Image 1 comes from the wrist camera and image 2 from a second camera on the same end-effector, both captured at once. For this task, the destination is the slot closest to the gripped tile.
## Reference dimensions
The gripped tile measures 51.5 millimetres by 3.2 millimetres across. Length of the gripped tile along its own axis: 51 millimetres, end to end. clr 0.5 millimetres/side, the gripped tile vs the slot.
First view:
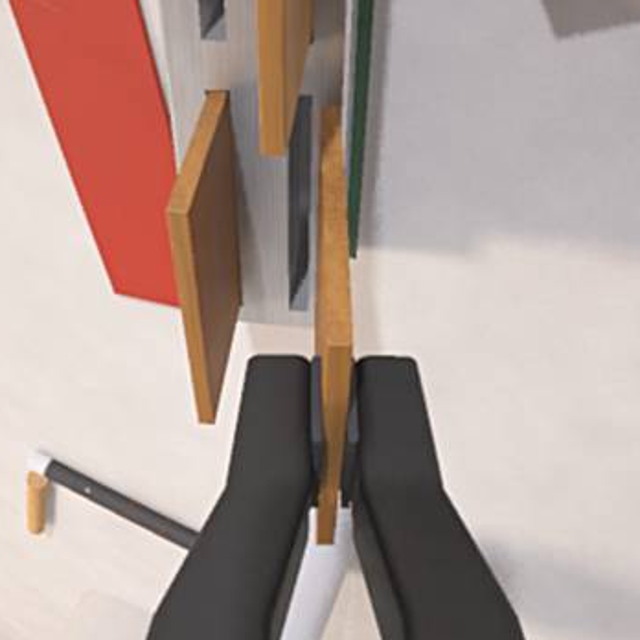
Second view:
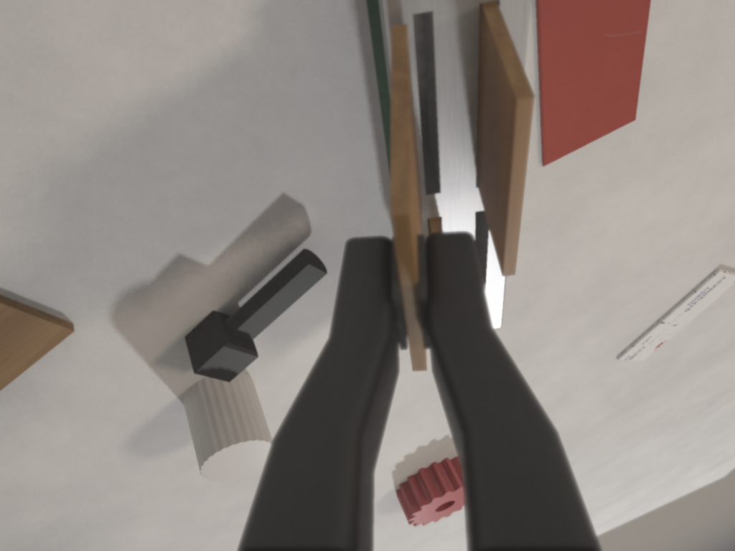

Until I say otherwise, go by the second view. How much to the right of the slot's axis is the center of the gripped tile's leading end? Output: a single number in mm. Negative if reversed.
-5.1

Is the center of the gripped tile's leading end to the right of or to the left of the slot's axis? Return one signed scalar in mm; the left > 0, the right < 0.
5.1
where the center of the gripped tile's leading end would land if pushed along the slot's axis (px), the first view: x=326, y=217
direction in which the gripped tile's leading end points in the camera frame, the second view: [0.02, -0.81, 0.59]
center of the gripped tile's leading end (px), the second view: x=408, y=124
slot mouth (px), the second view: x=428, y=116
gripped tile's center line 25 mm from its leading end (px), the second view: x=409, y=203

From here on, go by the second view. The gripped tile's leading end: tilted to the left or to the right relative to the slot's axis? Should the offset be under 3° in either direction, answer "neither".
right
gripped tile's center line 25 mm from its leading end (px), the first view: x=328, y=326
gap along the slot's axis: 1.9 mm
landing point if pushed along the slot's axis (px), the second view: x=407, y=119
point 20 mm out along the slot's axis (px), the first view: x=285, y=292
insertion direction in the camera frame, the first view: [0.13, -0.81, 0.58]
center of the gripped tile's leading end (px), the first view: x=325, y=224
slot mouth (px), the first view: x=299, y=214
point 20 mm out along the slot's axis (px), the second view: x=441, y=175
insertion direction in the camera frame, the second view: [-0.08, -0.79, 0.60]

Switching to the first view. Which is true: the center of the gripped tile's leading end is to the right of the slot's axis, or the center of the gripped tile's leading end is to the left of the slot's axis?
right

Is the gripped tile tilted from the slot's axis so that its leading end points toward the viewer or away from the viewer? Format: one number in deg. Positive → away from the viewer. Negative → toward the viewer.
1
